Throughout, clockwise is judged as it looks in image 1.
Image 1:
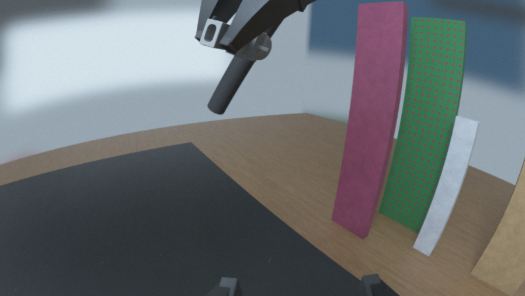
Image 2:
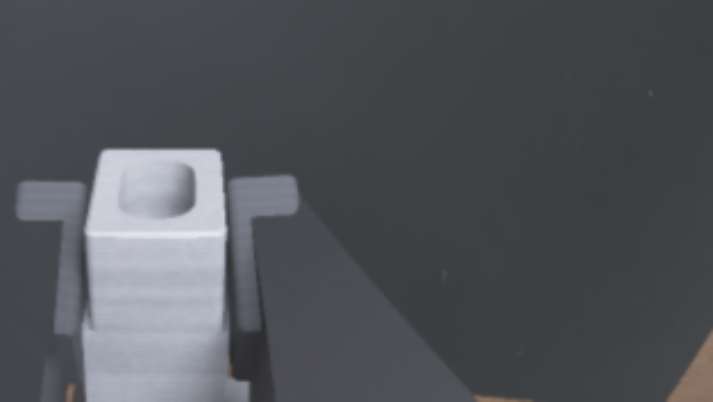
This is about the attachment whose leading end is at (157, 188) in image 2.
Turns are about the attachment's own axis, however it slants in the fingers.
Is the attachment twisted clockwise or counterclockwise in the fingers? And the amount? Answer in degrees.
Clockwise, 2 degrees
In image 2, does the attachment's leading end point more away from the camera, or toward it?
Toward
